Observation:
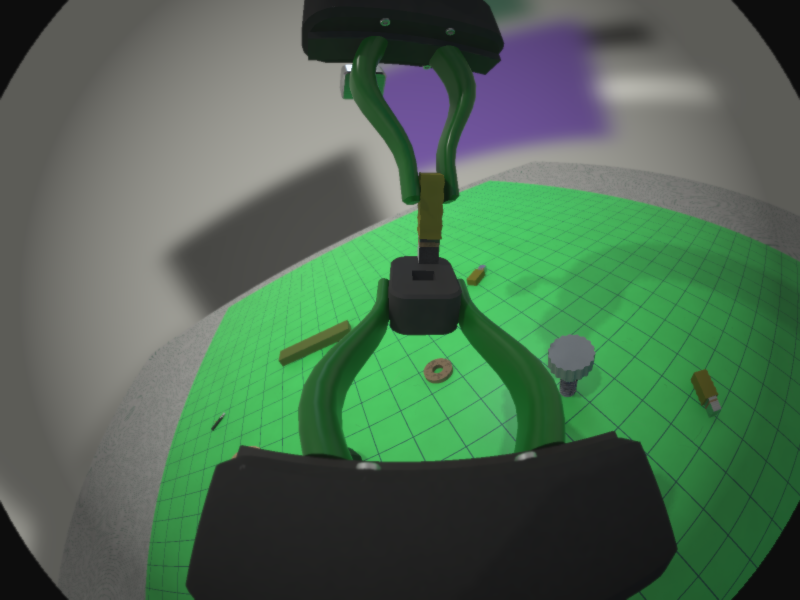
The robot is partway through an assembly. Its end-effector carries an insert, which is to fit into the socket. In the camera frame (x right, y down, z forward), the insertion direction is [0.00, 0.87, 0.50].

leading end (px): (427, 260)
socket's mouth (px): (423, 275)
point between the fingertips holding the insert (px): (431, 202)
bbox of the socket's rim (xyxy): [411, 270, 436, 280]
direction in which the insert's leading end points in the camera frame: [0.00, 0.87, 0.50]
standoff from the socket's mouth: 0 mm
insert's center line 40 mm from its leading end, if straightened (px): (430, 179)
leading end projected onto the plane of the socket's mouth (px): (427, 260)
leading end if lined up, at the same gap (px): (423, 275)
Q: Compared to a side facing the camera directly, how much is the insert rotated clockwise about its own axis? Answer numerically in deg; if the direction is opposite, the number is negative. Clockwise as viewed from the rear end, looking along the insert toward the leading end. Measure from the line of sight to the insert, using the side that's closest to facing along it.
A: -7
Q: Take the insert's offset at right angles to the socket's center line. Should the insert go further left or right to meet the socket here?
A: left
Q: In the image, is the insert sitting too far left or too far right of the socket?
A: Right
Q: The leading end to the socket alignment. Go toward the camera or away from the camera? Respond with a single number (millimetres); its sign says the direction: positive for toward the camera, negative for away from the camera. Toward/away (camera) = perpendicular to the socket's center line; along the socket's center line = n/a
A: +18
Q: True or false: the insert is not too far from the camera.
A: False
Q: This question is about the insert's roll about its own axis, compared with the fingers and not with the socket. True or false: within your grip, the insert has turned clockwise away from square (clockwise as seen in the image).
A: True
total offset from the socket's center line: 18 mm
